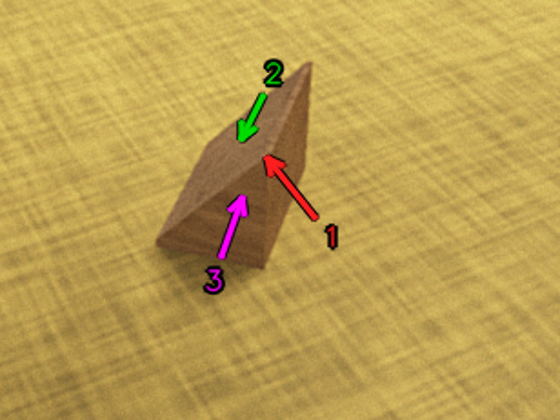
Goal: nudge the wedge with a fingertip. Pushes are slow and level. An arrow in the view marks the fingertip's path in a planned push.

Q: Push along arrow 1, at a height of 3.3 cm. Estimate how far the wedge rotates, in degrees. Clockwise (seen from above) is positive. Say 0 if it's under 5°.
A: 24
